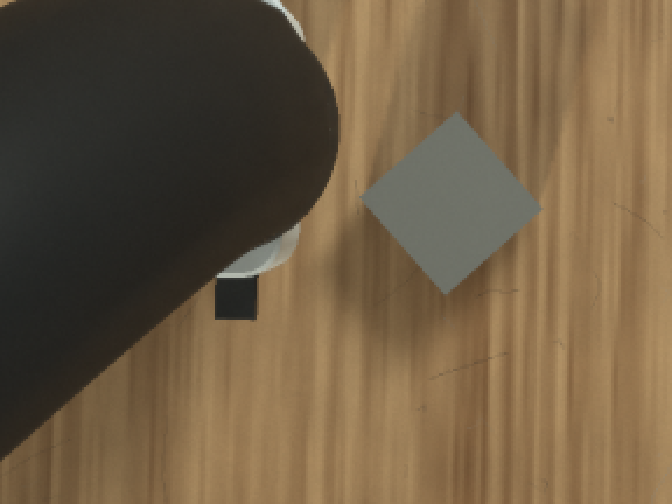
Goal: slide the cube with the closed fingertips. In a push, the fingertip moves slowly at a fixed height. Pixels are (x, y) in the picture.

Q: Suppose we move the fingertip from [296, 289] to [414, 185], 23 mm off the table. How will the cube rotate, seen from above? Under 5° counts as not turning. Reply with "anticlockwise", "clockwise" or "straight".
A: clockwise
